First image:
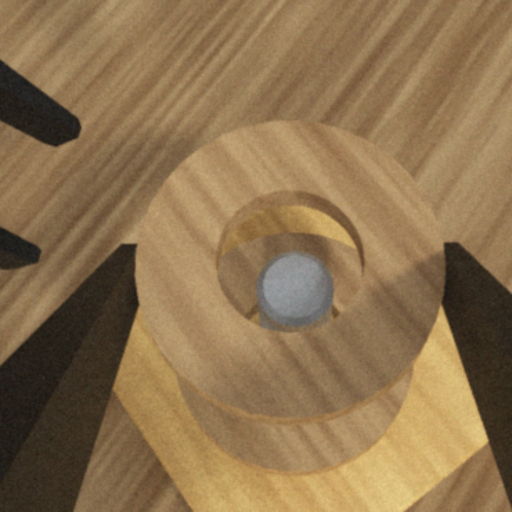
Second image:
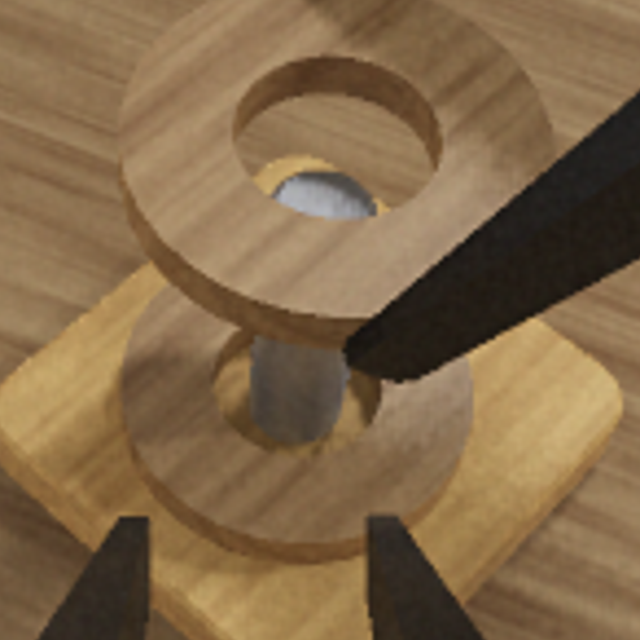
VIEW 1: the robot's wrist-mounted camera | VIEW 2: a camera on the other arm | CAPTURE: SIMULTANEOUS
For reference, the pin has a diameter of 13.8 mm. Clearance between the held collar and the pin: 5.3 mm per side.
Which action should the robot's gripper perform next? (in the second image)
It's lined up and straight, so guide it straight on.
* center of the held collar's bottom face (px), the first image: (289, 272)
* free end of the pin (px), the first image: (295, 286)
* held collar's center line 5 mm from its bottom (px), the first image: (289, 262)
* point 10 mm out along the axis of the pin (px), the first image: (295, 267)
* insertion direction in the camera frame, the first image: [0.02, 0.46, 0.89]
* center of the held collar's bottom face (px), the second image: (331, 171)
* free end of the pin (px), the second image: (323, 206)
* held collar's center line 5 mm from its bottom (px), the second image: (336, 144)
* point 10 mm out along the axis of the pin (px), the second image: (331, 153)
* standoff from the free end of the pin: 7.8 mm
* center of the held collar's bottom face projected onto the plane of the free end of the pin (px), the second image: (325, 212)
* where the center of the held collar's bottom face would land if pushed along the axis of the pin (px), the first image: (289, 286)
